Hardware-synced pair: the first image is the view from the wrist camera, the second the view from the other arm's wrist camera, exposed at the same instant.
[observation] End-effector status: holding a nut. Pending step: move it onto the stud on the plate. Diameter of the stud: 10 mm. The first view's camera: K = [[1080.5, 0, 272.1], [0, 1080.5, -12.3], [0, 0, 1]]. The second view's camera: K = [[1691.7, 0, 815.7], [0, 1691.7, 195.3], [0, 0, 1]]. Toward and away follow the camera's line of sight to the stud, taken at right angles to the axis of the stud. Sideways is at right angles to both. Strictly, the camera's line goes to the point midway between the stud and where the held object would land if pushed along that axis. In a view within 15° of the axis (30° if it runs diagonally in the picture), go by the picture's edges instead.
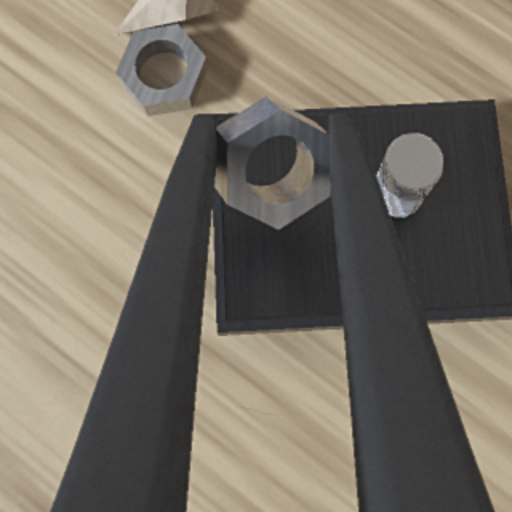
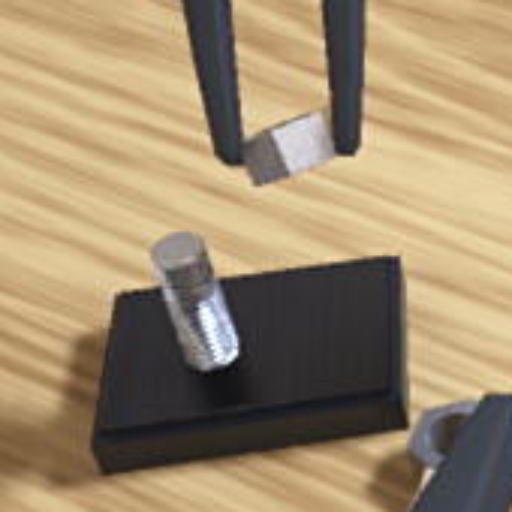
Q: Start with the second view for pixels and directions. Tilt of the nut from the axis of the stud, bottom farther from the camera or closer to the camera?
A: Closer

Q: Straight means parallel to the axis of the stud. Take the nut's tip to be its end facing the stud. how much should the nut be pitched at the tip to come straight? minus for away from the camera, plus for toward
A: -33°

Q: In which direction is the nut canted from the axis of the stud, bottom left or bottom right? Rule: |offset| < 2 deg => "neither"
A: Right
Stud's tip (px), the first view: [415, 160]
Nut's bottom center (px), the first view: [264, 153]
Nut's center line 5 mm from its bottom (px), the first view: [273, 162]
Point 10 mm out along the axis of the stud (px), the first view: [422, 147]
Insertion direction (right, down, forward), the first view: [0.00, 0.37, 0.93]
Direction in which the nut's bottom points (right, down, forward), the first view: [-0.27, -0.15, 0.95]
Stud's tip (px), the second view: [176, 247]
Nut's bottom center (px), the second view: [302, 167]
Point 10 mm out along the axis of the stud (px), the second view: [162, 206]
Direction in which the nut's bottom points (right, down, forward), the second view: [0.35, 0.92, 0.20]
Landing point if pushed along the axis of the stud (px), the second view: [317, 226]
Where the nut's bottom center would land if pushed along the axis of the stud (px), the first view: [265, 172]

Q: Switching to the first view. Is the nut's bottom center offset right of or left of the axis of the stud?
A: Left

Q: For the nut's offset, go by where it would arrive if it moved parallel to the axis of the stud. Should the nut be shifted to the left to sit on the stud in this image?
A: No
